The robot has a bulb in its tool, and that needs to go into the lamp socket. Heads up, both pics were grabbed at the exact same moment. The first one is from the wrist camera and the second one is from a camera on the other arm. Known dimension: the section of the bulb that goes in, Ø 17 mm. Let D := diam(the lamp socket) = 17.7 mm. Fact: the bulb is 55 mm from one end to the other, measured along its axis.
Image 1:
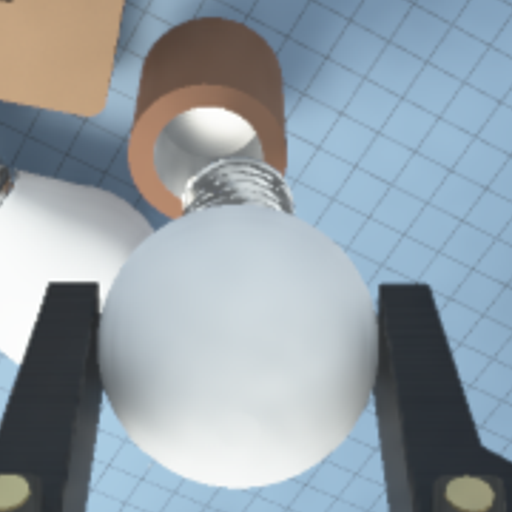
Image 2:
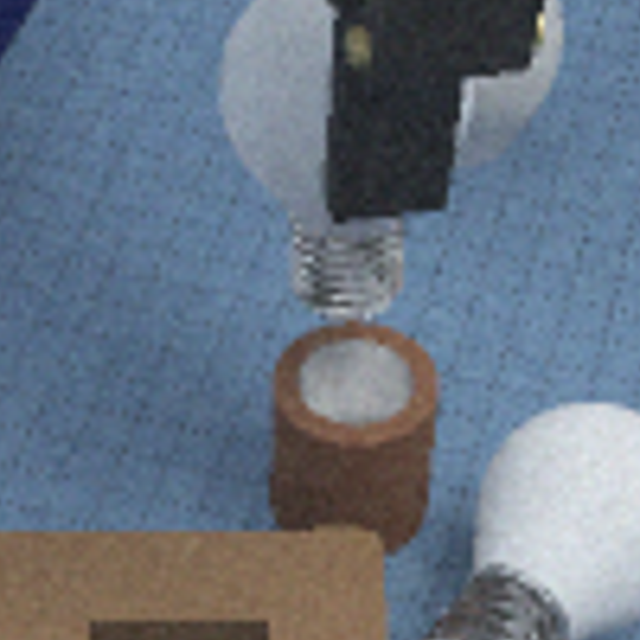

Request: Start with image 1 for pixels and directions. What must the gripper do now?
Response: Tilt the bulb's tail end 2 degrees away from the camera, pivoting on its leading end. Move the bulb 5.0 mm left and 0.8 mm away from the camera. Then guide it straight in.
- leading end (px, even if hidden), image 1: (238, 204)
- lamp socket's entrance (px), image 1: (207, 157)
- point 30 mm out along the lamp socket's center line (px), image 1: (203, 255)
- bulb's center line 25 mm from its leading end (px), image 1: (238, 291)
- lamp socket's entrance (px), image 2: (355, 381)
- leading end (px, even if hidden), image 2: (347, 283)
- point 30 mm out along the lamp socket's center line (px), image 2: (363, 239)
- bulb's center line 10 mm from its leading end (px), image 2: (347, 234)
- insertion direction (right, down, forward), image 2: [0.04, 0.71, 0.70]
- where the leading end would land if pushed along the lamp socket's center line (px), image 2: (343, 358)
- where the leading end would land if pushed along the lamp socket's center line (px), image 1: (239, 153)
